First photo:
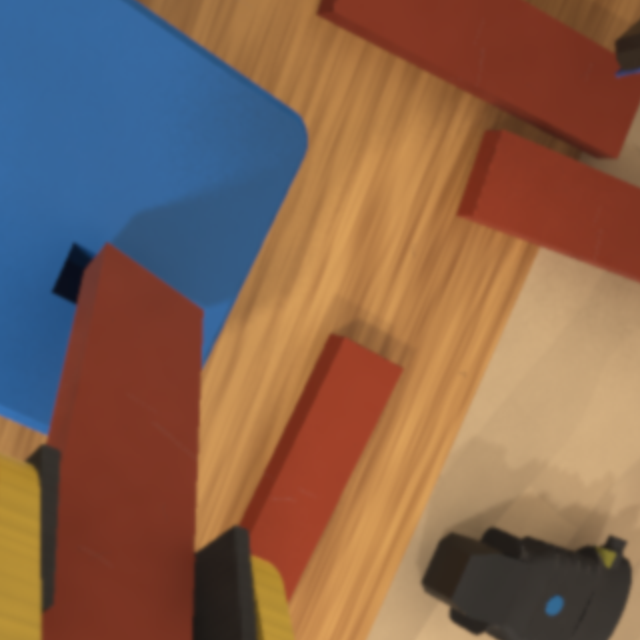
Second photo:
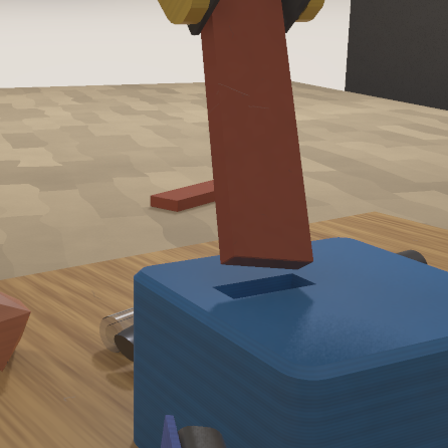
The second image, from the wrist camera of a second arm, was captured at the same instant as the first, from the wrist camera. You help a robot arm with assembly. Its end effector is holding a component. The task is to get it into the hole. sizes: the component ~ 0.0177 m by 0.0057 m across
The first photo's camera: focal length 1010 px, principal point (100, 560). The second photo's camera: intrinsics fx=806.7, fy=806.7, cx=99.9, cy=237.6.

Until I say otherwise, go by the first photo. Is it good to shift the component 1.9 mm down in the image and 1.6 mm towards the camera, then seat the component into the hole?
No. Tilt the component's back end 28.0° up in the image and 20.1° away from the camera, pivoting on its tip. Roll it 4.5° counterclockwise, as seen from its back end. Then make that move, and slide it straight in.
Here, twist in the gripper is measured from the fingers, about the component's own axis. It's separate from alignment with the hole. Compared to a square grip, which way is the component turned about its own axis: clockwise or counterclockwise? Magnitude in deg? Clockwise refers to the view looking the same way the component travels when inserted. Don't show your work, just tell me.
clockwise, 1.1°
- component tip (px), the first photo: (144, 289)
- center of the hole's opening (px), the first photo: (117, 296)
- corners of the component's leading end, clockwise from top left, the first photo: (107, 240), (203, 309), (180, 336), (84, 270)
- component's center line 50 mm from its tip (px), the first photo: (117, 504)
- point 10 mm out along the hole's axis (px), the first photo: (144, 303)
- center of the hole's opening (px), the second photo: (264, 285)
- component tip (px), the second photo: (267, 263)
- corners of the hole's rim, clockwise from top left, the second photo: (211, 287), (292, 273), (316, 284), (233, 299)
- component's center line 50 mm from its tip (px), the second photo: (244, 43)
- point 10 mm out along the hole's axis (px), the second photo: (266, 238)
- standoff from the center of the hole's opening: 5.5 mm
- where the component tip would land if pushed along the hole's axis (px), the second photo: (266, 289)
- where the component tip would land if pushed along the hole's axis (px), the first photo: (130, 286)
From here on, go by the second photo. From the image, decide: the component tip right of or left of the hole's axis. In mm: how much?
right, 0.3 mm
